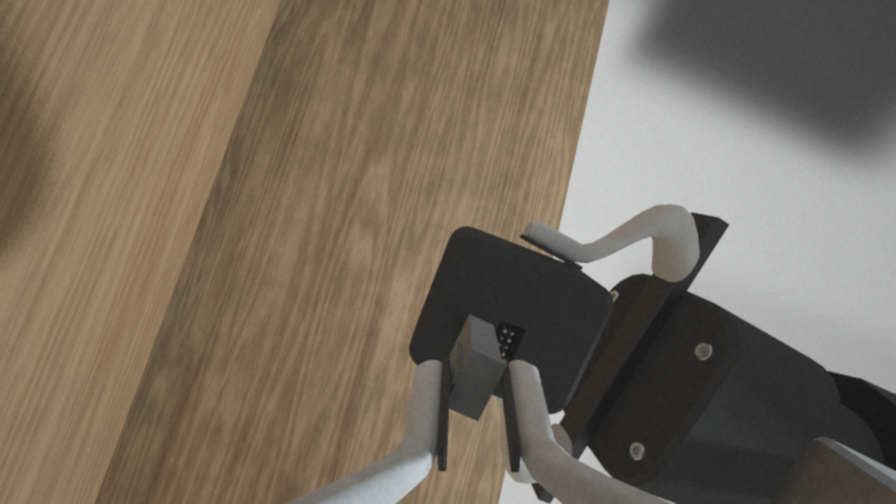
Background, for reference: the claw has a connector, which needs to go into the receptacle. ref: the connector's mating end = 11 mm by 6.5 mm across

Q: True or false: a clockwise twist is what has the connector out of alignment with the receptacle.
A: True
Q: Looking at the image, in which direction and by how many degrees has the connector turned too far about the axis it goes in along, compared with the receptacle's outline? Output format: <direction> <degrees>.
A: clockwise 4
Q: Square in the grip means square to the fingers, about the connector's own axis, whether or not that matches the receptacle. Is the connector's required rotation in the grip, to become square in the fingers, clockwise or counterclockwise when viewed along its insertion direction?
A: Counterclockwise
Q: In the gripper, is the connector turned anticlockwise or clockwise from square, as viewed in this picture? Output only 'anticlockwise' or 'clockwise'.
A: clockwise
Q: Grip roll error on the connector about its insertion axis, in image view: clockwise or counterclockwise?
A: clockwise
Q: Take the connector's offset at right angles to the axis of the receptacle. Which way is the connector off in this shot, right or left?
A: It's off to the left.
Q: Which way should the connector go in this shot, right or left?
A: It should go right.
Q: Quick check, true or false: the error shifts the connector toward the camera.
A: True
